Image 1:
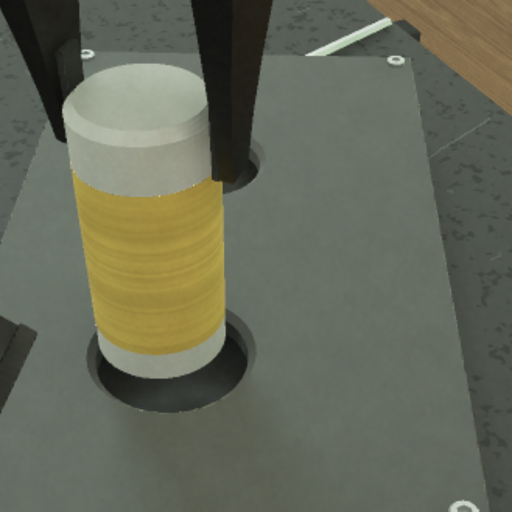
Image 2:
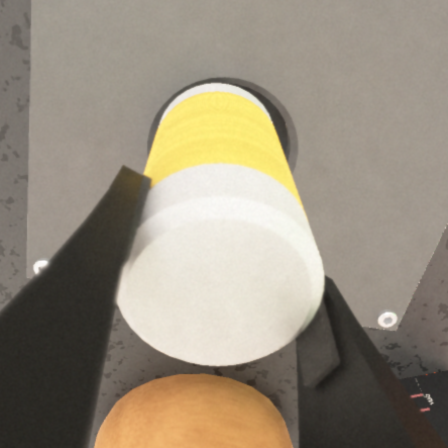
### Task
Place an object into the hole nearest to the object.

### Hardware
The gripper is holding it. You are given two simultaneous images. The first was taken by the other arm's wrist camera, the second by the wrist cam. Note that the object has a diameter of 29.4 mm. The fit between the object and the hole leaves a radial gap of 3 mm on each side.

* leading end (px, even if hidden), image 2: (216,138)
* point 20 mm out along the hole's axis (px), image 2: (224,187)
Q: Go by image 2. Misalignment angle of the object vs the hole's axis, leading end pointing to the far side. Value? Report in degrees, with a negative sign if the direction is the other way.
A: -0.1
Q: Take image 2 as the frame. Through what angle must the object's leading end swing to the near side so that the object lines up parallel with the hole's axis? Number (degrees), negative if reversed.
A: -0.1
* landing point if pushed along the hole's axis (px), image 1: (162,340)
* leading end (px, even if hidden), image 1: (162,340)
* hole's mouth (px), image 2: (222,152)
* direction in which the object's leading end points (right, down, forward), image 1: [0.00, 0.69, 0.72]
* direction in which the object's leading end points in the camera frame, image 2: [-0.02, -0.45, 0.89]
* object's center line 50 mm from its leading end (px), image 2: (218,250)
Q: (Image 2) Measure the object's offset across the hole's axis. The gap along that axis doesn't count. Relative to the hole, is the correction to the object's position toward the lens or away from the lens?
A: Away from the lens
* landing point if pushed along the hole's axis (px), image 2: (216,138)
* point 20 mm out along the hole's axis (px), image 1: (166,283)
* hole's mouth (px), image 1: (171,351)
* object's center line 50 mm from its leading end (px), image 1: (145,151)
